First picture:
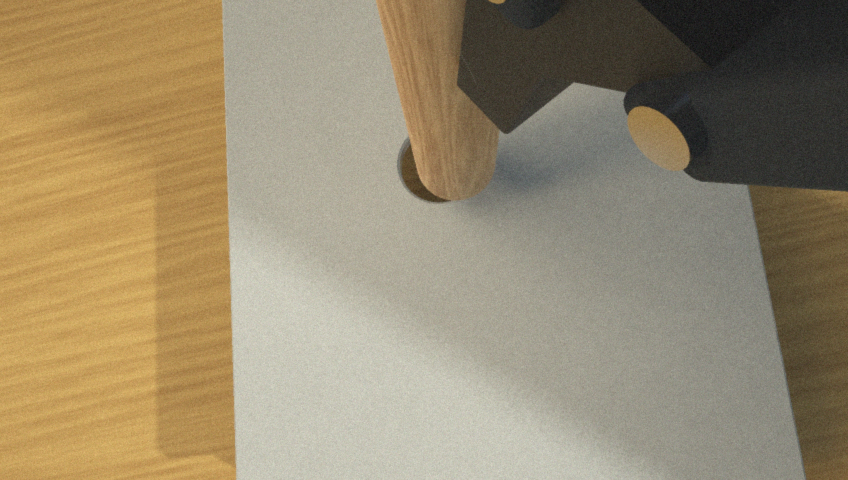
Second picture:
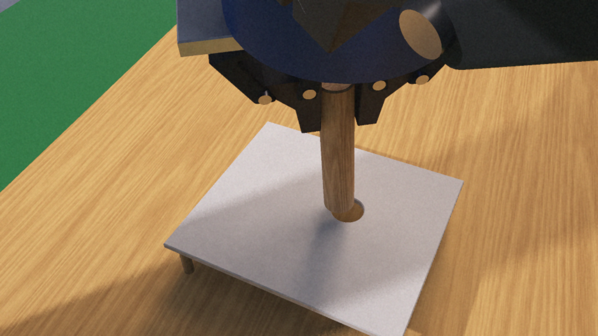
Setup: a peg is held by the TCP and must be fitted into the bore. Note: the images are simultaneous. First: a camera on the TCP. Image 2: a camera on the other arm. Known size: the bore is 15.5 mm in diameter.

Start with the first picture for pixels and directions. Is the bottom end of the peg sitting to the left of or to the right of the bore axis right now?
right

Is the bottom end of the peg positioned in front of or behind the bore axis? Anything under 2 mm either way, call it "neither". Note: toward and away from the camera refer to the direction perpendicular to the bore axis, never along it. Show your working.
The first picture: lower end at x=455, y=163, bore at x=439, y=162
The second picture: lower end at x=339, y=202, bore at x=347, y=209
Let g be the gap along the axis, d the offset away from the first picture's camera, and s the offset to the right in the first picture
s ≈ 2.7 mm
In the first picture it looks -1.2 mm out along the axis: 0.33 g + 0.94 d - 0.03 s = -1.2
In the second picture it looks 3.0 mm out along the axis: 0.66 g - 0.12 d - 0.74 s = 3.0
Solving: g = 6.9 mm, d = -3.6 mm
Final answer: in front

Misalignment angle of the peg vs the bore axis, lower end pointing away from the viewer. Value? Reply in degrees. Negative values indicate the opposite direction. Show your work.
If it were straight, the peg would be seen about 19° from end-on
It's seen about 18° from end-on
Its upper end leans 19 - 18 = 1° toward the viewer, so its lower end points away from the viewer
Final answer: 1

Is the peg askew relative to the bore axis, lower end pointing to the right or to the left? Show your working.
Lower end at x=455, y=163
50 mm back along its center line: x=447, y=22
If it were straight, that would be at x=414, y=20
The difference has a component of 31.4 px to the right
At about 9.39 px/mm, that's 31.4 / 9.39 = 3.3 mm
Its upper end leans asin(3.3 / 50) = 4° that way, so its lower end points to the left
Final answer: left
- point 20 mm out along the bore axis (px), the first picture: x=425, y=123
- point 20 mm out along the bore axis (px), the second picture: x=349, y=179
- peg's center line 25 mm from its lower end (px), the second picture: x=338, y=165
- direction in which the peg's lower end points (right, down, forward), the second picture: [0.07, 0.68, 0.73]
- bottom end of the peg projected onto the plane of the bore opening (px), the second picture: x=338, y=212
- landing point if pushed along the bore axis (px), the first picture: x=459, y=175
